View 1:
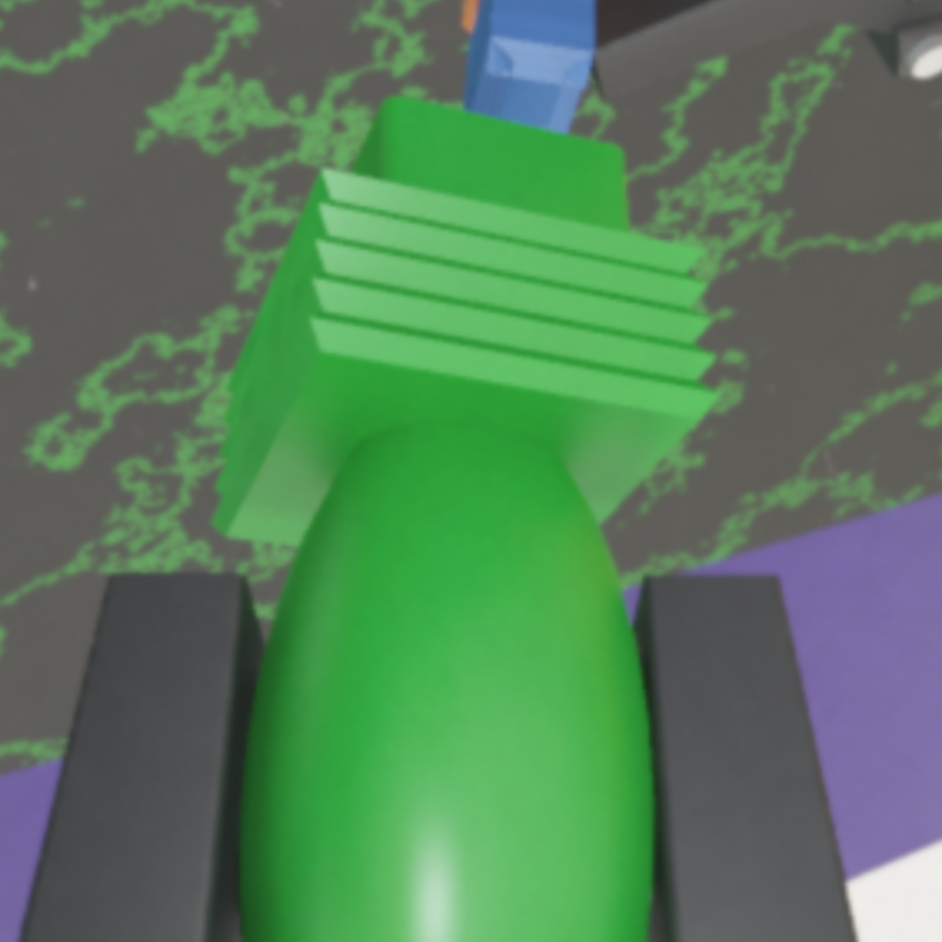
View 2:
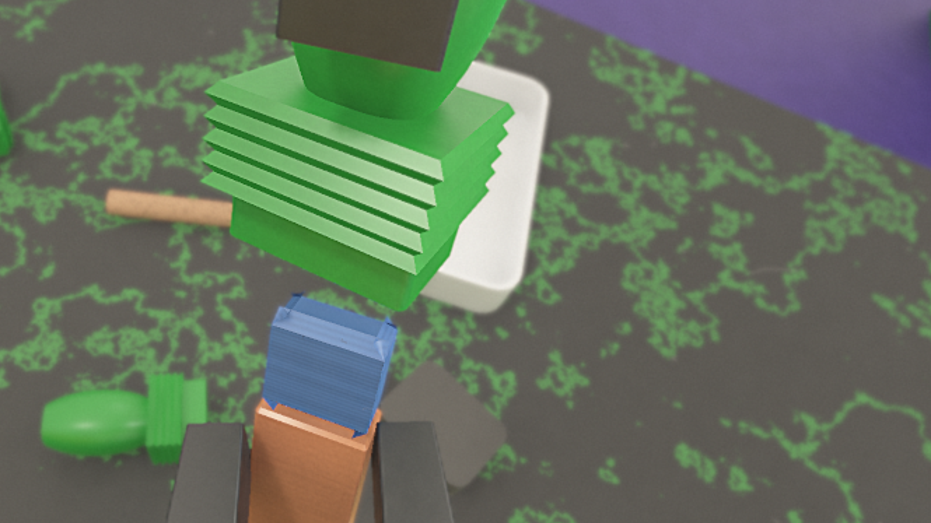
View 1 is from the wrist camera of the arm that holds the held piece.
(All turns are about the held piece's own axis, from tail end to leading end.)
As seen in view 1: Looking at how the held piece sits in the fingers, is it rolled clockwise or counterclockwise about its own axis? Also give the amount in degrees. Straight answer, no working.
Clockwise, 19 degrees
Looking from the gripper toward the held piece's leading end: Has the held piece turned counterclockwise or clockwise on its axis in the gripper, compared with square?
Clockwise
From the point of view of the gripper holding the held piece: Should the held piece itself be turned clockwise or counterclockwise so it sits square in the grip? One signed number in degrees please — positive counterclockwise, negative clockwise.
19
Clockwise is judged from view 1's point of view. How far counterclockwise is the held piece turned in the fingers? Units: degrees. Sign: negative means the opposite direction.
-19
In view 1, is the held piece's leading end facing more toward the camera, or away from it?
Away
